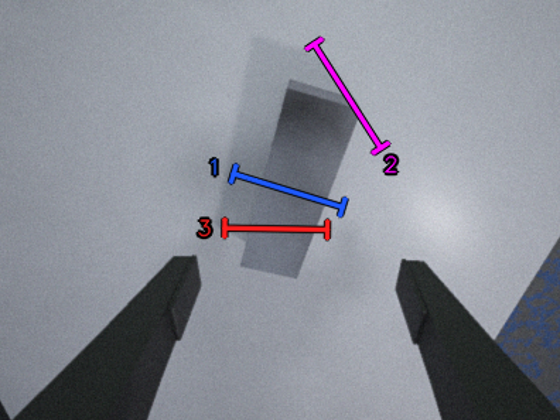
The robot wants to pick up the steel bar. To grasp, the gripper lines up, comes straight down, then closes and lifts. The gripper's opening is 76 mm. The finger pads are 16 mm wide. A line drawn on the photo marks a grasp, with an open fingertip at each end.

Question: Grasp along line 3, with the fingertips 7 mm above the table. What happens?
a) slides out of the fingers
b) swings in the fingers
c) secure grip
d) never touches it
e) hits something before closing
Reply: b
